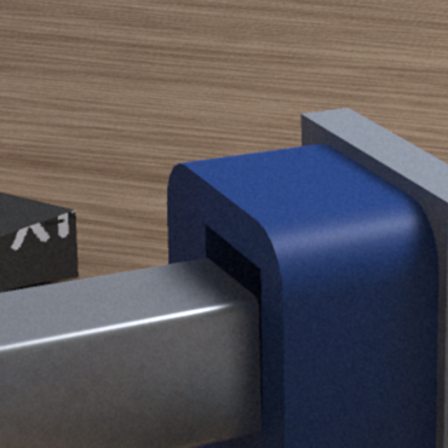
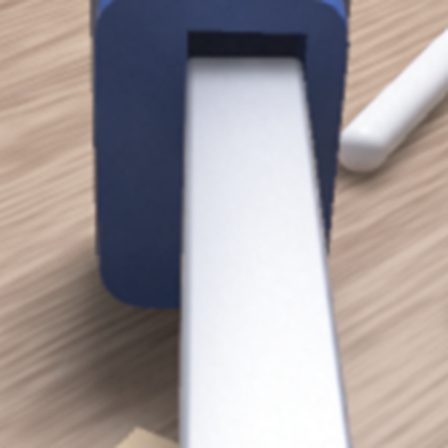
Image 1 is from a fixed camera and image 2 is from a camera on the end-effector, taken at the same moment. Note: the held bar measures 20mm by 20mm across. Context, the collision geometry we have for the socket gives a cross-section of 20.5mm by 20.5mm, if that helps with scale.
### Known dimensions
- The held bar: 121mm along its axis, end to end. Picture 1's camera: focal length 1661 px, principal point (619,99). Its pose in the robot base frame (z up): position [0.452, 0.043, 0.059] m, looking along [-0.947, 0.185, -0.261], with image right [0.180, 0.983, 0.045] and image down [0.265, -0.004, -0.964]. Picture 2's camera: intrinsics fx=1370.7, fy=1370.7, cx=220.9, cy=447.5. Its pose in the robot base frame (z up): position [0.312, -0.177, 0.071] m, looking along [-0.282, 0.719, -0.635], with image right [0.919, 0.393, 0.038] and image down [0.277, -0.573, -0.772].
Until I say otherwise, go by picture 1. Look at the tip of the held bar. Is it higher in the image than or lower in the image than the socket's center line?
lower

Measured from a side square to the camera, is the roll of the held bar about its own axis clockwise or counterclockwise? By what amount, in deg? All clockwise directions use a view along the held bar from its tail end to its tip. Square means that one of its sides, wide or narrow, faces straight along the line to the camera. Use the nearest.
clockwise, 24°

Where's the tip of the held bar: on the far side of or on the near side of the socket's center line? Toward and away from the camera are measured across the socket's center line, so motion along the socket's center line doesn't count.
far side

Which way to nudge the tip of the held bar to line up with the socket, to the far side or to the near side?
near side

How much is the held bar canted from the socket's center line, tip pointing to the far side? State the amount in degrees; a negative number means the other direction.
0
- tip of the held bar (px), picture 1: (232,343)
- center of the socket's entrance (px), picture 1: (233,314)
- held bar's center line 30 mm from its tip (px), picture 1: (12,387)
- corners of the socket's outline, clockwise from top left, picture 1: (204,223), (261,269), (262,410), (207,355)
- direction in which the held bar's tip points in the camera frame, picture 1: [0.83, -0.11, 0.55]
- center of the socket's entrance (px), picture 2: (244,88)
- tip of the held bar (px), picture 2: (242,111)
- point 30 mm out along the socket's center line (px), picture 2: (249,170)
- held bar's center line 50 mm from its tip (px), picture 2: (250,261)
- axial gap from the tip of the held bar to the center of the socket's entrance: 0.1 mm
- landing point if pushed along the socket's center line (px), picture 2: (242,111)
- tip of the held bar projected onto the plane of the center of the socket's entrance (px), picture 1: (233,343)
